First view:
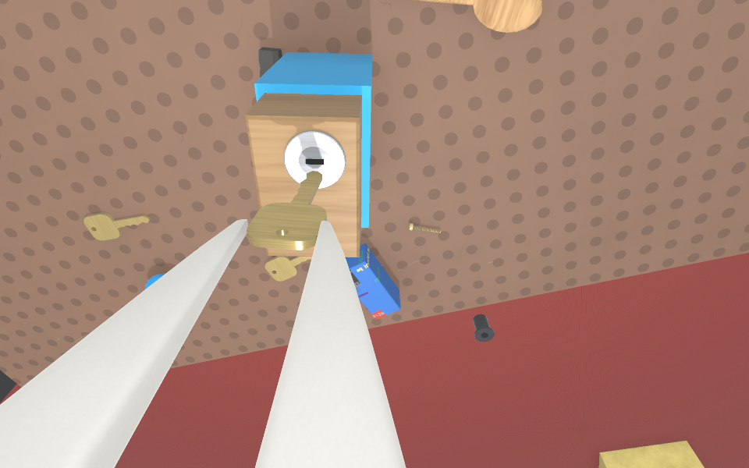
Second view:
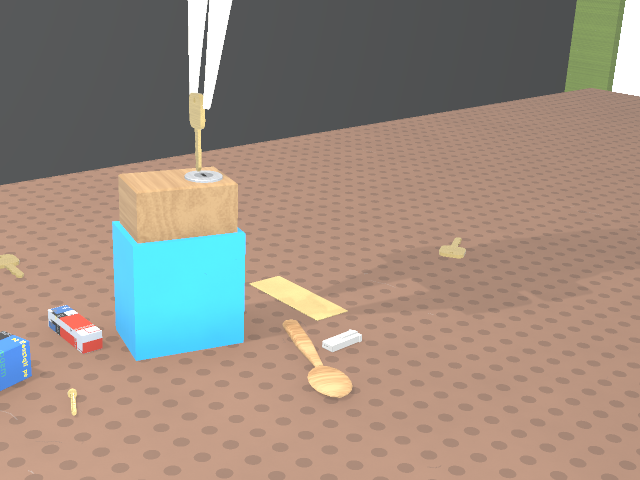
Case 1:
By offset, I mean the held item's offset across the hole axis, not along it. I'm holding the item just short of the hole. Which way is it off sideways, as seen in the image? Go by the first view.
Right.

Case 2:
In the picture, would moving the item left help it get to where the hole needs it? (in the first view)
Yes

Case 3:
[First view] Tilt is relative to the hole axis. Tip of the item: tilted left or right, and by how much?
Right by 5°

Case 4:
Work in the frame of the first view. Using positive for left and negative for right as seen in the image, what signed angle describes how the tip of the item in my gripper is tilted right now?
-5°

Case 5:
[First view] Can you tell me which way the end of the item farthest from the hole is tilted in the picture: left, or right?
Left

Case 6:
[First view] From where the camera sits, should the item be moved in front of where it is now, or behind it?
in front

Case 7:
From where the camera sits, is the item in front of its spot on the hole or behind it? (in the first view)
behind
